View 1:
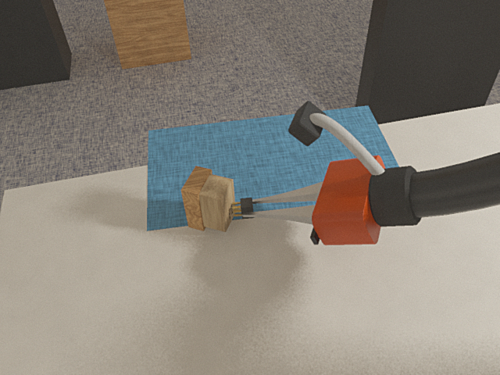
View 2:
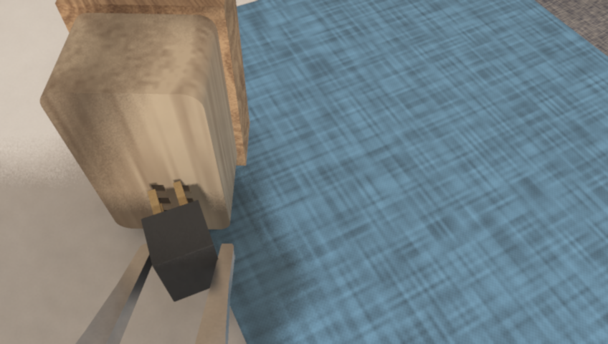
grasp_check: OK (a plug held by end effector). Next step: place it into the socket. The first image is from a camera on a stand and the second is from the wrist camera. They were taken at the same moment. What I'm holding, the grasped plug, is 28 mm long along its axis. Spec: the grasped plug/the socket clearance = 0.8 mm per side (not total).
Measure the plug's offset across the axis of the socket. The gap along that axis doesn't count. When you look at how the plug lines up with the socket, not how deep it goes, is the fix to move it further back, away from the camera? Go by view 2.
Yes
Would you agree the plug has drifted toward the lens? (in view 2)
Yes
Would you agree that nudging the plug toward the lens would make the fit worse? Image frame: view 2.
Yes
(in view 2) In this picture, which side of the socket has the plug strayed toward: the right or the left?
It has strayed toward the left.
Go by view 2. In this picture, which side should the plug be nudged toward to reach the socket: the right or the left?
It should be nudged toward the right.
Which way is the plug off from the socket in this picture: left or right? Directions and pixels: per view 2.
left
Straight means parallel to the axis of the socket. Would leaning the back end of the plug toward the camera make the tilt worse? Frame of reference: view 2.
Yes
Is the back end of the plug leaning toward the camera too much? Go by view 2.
Yes
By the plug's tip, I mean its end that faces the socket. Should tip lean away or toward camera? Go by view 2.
toward
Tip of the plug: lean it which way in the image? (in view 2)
Right
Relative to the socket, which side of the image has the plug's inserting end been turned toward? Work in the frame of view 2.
Left
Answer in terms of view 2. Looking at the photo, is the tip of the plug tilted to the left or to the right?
To the left.
